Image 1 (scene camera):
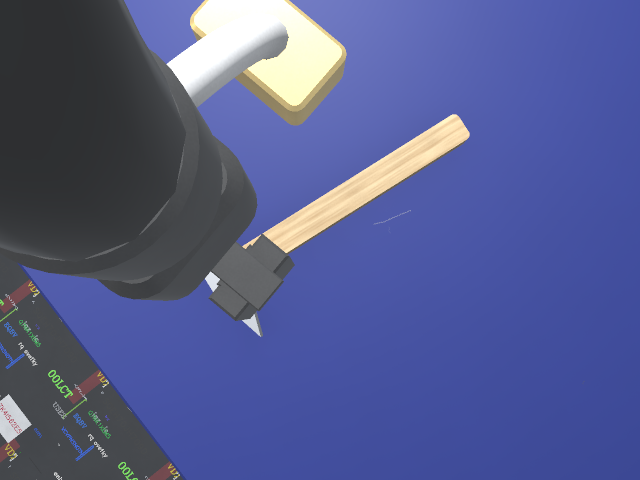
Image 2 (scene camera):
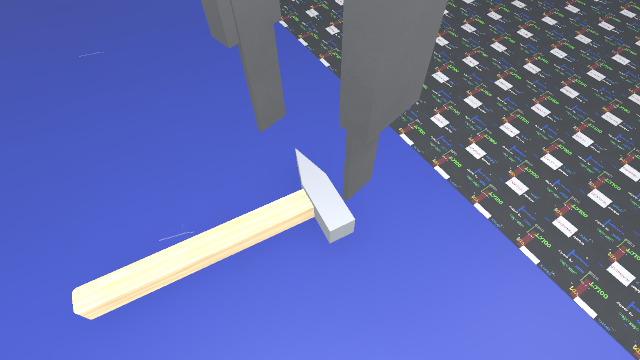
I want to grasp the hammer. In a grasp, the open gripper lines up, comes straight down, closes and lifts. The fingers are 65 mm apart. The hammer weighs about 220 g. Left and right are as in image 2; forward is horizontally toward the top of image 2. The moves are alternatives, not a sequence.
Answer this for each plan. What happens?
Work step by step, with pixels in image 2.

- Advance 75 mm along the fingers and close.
Open fingertips: [286, 190] and [347, 244]
Their height above the table: 9 mm
Way in: clear.
The fingers overlap it by 11 mm from their tips.
Width at the pads: 51 mm
Once gripped, the pads press on it about 15° from head-on.
Weight: about 220 g
Center of mass: [308, 204], 9 mm horizontally from the middle of where it's gripped
The pads can hold that.
Answer: It's held firmly, and lifts cleanly.

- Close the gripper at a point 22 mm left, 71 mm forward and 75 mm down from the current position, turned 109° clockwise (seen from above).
Open fingertips: [254, 156] and [324, 130]
Their height above the table: 9 mm
Way in: clear.
Between the pads: nothing. They close 6 mm to the side of it.
Answer: The fingers miss it, and close on air.

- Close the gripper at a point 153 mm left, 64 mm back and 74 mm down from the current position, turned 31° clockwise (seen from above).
Open fingertips: [85, 258] and [72, 358]
Their height above the table: 10 mm
Way in: clear.
The fingers overlap it by 5 mm from their tips.
Width at the pads: 19 mm
Once gripped, the pads press on it about 5° from head-on.
Weight: about 220 g
Center of mass: [308, 204], 161 mm horizontally from the middle of where it's gripped
That's more twist than the pads can resist.
Answer: It swings in the fingers, since they grip too far from its center of mass.

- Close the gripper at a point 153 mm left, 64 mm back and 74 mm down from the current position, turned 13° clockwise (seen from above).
Open fingertips: [69, 263] and [89, 350]
Their height above the table: 10 mm
Way in: clear.
The fingers overlap it by 5 mm from their tips.
Width at the pads: 18 mm
Once gripped, the pads press on it head-on.
Weight: about 220 g
Center of mass: [308, 204], 161 mm horizontally from the middle of where it's gripped
That's more twist than the pads can resist.
Answer: It swings in the fingers, since they grip too far from its center of mass.

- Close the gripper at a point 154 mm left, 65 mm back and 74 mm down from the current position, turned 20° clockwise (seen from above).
Open fingertips: [73, 262] and [81, 355]
Their height above the table: 10 mm
Way in: clear.
The fingers overlap it by 6 mm from their tips.
Width at the pads: 17 mm
Once gripped, the pads press on it head-on.
Weight: about 220 g
Center of mass: [308, 204], 162 mm horizontally from the middle of where it's gripped
That's more twist than the pads can resist.
Answer: It swings in the fingers, since they grip too far from its center of mass.
